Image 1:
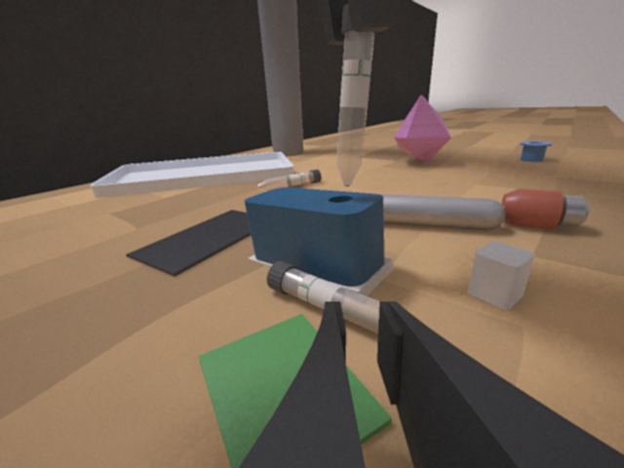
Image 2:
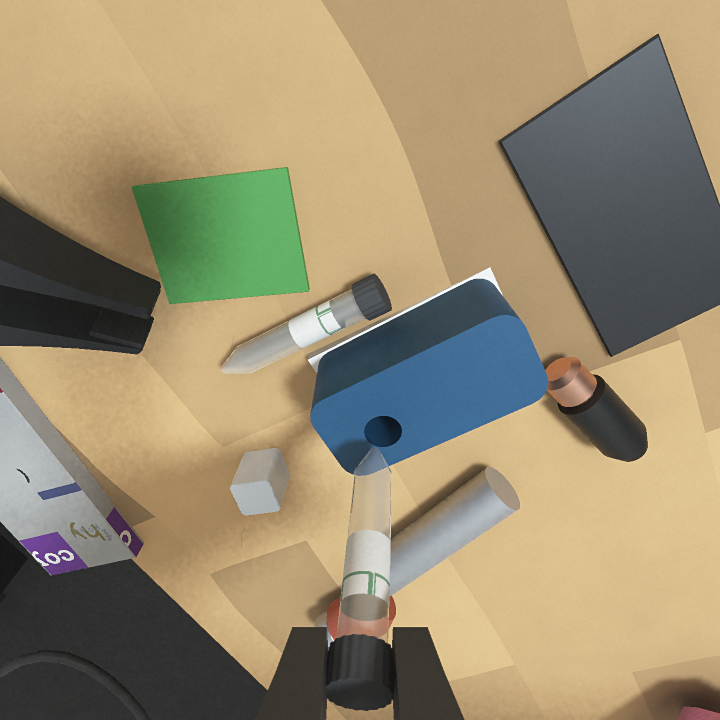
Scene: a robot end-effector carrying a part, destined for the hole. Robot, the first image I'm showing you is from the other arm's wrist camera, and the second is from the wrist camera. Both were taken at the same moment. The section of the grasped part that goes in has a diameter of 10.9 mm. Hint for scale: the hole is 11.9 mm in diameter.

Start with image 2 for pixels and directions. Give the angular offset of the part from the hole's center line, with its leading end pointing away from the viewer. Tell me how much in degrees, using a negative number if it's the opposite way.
-7

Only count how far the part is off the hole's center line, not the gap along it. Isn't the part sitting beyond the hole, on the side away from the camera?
Yes

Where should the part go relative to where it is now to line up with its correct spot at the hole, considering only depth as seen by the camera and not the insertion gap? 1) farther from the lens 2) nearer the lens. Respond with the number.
2

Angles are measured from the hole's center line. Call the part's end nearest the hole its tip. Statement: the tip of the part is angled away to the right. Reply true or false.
true

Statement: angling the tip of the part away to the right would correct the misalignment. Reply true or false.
false
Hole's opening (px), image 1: (340, 199)
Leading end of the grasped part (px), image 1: (347, 185)
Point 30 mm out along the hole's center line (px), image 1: (335, 131)
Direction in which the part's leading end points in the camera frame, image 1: [-0.04, 0.92, 0.39]
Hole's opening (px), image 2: (383, 431)
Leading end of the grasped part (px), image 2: (374, 450)
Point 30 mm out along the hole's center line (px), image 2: (387, 498)
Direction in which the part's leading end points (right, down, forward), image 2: [0.07, -0.56, 0.83]
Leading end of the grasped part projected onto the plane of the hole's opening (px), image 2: (374, 438)
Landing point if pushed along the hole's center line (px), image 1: (348, 199)

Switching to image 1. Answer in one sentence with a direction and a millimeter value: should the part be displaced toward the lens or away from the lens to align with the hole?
It should be displaced 1 mm away from the lens.

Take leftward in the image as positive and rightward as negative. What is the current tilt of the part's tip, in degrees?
8°

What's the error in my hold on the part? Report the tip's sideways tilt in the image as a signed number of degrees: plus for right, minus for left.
-8°
